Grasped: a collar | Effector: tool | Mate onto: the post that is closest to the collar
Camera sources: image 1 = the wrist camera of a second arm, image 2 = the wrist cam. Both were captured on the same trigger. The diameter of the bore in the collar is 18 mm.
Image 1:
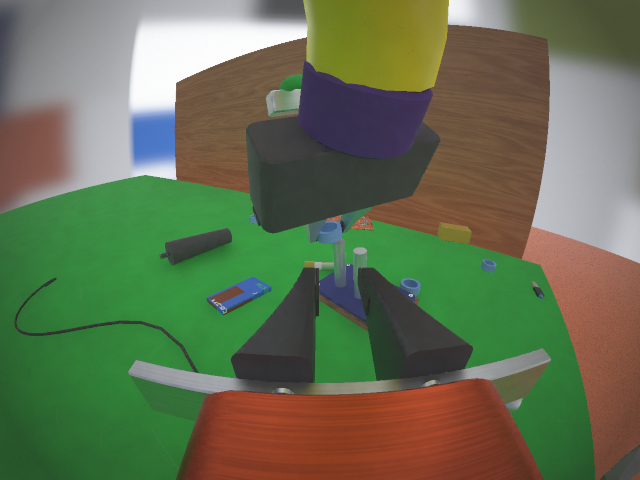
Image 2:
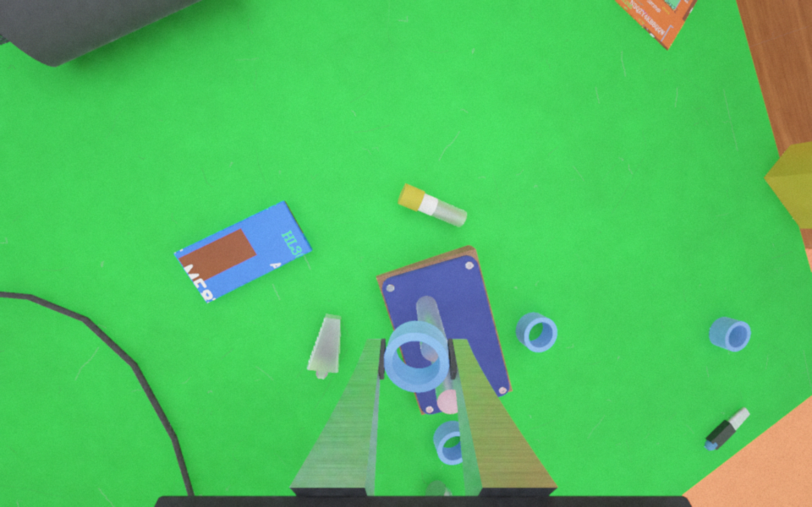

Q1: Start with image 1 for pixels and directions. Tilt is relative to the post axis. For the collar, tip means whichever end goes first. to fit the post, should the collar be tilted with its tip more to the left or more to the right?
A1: left

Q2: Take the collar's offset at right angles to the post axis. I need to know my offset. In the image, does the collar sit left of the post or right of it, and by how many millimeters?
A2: Left of it, 8.1 mm

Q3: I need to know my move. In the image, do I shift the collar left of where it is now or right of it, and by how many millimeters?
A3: Right of it, 8.1 mm
